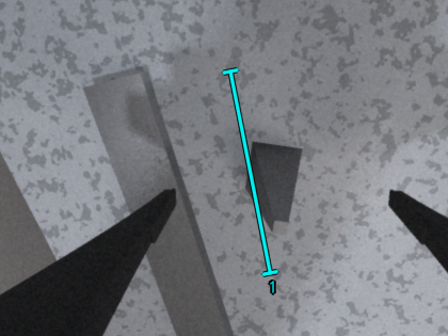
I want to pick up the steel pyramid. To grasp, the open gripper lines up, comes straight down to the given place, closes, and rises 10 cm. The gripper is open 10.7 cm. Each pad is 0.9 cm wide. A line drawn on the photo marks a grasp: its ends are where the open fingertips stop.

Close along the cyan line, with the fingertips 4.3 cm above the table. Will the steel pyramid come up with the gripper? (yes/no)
no
